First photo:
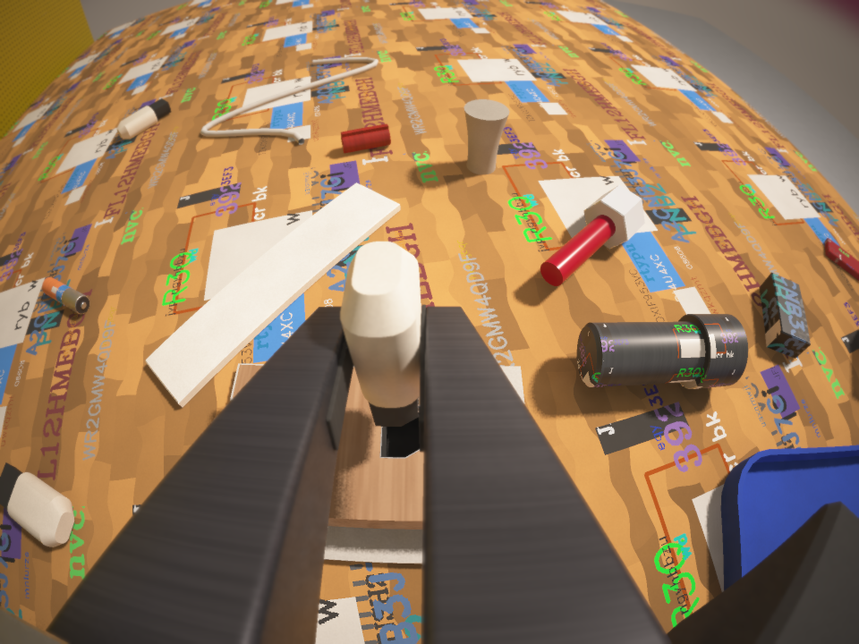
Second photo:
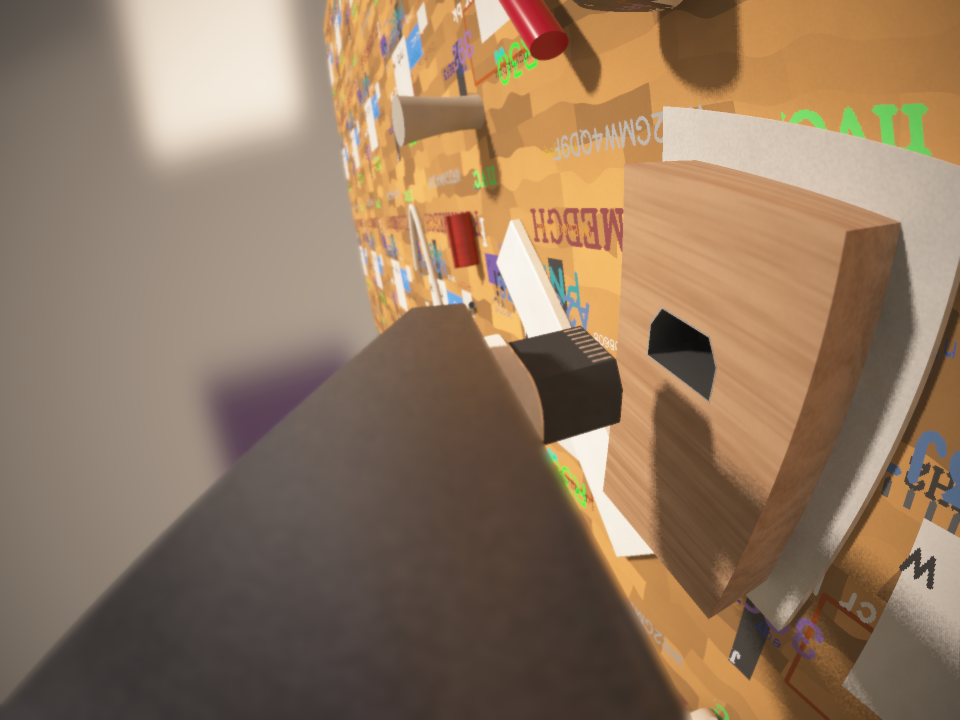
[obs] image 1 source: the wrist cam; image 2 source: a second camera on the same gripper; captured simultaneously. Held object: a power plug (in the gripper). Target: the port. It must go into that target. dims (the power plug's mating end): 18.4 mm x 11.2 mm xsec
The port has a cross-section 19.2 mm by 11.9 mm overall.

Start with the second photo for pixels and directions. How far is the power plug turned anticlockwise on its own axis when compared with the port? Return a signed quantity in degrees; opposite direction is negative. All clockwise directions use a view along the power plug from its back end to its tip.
0

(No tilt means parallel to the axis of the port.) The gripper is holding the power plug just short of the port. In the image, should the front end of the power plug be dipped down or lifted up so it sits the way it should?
up

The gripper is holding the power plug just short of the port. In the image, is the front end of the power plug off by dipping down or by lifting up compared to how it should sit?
down

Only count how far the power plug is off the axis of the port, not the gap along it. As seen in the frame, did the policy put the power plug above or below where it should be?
Above

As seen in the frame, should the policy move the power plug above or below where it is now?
Below

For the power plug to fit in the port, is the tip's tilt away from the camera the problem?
No

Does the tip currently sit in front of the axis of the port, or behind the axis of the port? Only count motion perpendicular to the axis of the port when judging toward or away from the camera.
behind

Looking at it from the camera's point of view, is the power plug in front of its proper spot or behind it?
behind
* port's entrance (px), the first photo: [401, 427]
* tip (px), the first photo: [398, 396]
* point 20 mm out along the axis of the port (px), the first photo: [397, 401]
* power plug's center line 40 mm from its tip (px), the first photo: [382, 296]
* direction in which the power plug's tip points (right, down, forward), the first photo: [0.02, 0.63, 0.78]
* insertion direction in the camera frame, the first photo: [0.00, 0.56, 0.83]
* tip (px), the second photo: [597, 368]
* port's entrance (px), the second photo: [680, 350]
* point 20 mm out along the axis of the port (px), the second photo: [594, 377]
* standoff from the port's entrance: 18 mm
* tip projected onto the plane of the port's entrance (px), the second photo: [672, 344]
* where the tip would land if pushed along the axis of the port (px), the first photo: [401, 419]

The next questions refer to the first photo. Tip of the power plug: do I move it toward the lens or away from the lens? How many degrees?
Away from the lens, 5°

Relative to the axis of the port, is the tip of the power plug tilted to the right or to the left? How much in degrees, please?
right, 1°
